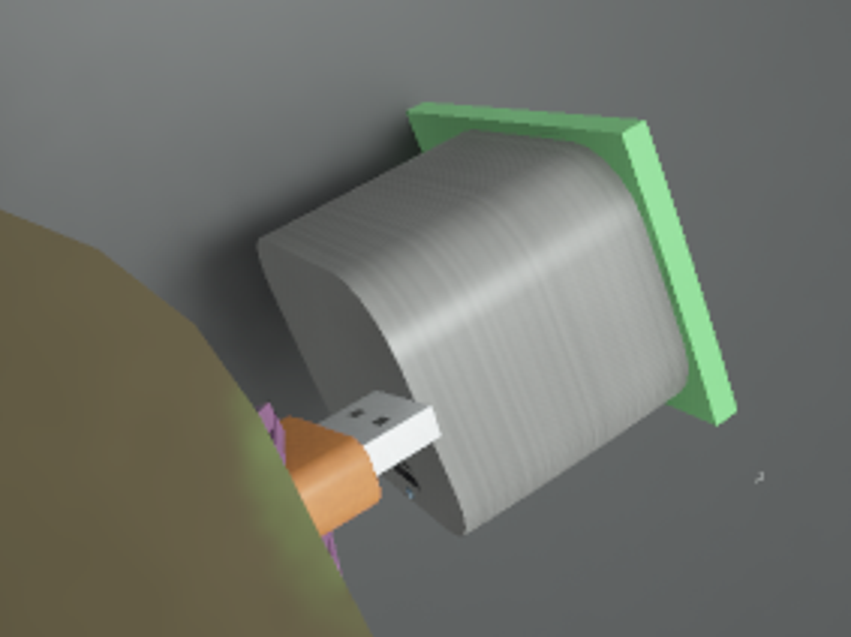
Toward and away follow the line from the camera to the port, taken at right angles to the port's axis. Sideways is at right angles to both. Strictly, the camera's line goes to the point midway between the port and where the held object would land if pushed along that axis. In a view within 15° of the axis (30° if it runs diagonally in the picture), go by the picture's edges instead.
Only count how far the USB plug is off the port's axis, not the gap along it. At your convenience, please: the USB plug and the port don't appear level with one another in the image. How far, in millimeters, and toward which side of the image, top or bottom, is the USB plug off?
Toward the top, 5.9 mm

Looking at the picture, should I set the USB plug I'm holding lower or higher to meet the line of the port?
lower

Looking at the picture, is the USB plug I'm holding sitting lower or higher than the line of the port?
higher

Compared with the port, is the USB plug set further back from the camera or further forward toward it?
Further forward

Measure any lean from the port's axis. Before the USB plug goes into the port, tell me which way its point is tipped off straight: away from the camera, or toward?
Away

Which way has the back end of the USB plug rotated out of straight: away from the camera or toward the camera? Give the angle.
Toward the camera, 15°
